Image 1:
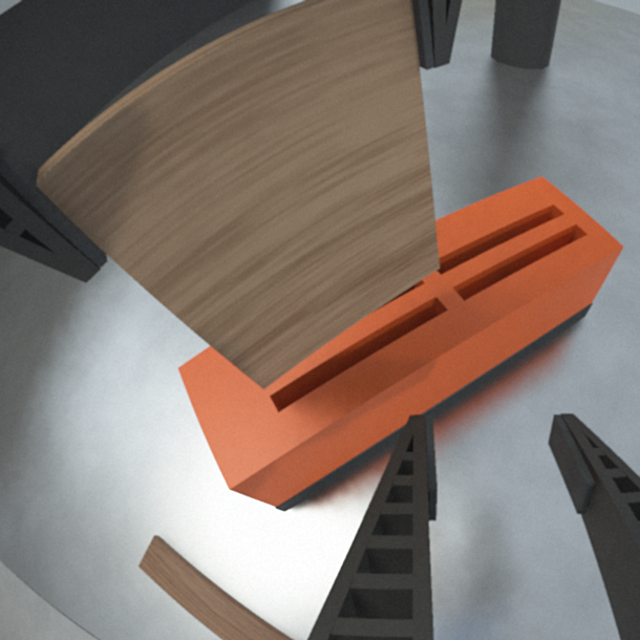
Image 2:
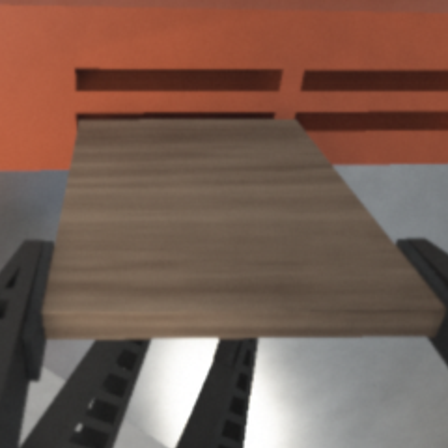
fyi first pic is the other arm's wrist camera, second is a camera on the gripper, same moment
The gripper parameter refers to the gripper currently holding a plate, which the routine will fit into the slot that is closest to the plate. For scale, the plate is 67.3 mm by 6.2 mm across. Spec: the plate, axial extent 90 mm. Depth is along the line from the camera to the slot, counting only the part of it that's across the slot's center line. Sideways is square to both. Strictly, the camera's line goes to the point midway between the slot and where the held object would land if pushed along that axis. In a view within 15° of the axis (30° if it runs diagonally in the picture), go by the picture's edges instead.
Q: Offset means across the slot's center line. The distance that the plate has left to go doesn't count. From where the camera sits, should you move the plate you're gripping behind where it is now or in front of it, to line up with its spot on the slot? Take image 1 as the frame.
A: In front
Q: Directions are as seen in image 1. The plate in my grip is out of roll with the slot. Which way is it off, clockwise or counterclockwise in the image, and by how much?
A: Counterclockwise, by 2°.
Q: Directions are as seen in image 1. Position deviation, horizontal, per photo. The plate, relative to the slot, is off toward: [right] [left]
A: Left
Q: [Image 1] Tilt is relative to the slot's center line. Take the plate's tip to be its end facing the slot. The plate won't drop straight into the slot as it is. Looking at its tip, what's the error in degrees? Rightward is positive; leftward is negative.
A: +5°
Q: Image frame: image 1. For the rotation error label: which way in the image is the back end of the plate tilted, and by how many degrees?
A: Left, 5°
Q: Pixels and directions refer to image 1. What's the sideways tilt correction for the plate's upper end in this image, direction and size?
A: Right, 5°
